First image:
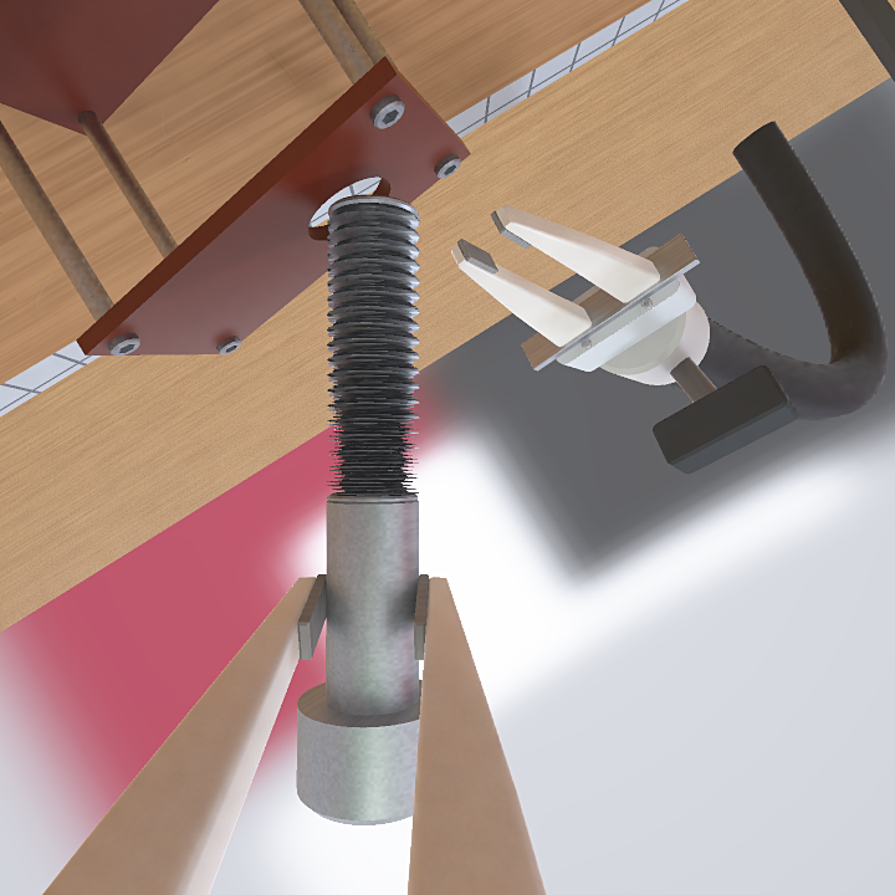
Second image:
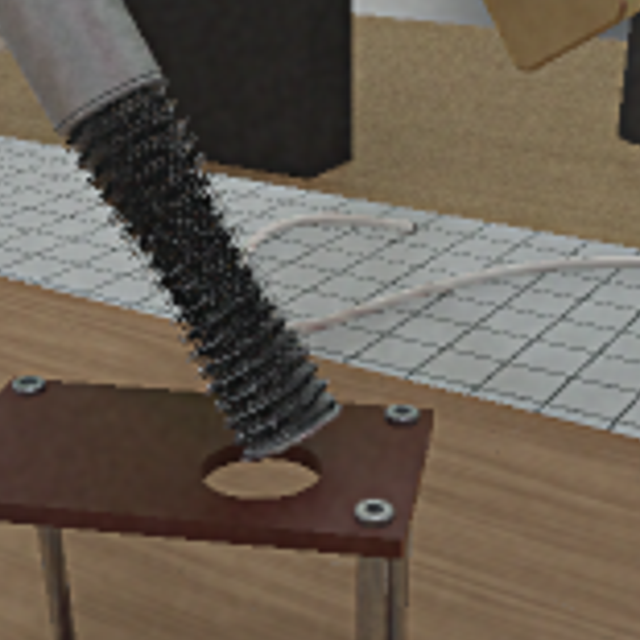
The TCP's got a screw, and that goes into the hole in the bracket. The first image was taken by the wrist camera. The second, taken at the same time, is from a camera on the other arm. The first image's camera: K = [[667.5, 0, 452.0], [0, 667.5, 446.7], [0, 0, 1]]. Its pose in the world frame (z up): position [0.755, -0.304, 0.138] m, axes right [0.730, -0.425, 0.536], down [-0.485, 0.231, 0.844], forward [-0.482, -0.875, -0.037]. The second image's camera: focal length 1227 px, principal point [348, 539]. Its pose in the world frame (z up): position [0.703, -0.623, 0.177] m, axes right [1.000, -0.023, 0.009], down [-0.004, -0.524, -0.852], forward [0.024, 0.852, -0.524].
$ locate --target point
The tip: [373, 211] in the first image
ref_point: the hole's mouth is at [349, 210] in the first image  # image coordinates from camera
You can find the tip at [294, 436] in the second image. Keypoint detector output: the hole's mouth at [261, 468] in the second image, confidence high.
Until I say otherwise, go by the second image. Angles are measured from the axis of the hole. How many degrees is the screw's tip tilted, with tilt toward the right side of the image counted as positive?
28°

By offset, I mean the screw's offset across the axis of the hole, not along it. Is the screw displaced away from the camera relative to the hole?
Yes

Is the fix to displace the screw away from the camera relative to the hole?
No

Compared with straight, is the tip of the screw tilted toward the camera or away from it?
The tip is tilted 18° toward the camera.

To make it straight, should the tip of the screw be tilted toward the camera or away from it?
The tip should be tilted 18° away from the camera.

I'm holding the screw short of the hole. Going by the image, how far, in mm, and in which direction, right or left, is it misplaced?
5.8 mm, right
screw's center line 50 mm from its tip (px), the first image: [373, 445]
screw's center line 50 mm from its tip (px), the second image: [146, 170]
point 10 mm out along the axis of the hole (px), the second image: [259, 416]
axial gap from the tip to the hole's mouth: 5.0 mm
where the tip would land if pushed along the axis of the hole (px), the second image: [294, 461]
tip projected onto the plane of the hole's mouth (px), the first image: [361, 191]

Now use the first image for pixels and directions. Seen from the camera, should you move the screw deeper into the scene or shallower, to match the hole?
Deeper

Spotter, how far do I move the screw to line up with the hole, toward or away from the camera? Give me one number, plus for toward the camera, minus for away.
-4.5 mm

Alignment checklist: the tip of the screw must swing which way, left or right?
left

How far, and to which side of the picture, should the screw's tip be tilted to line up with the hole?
32° to the left
